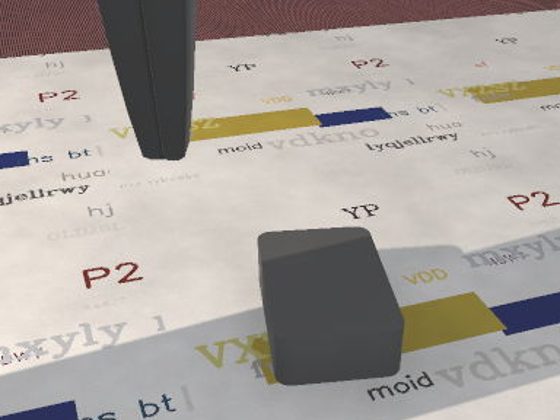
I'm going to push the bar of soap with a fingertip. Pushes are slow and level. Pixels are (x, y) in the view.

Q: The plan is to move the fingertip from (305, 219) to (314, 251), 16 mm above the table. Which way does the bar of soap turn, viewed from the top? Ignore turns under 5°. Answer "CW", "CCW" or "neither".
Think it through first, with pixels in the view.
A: In the view, it goes mostly down.
The center of mass is at (325, 299). Projected to the push's height, it's at (325, 290).
The push's line passes through the center of mass.
Pushing down, through the center of mass, slides it with almost no turn.
Answer: neither
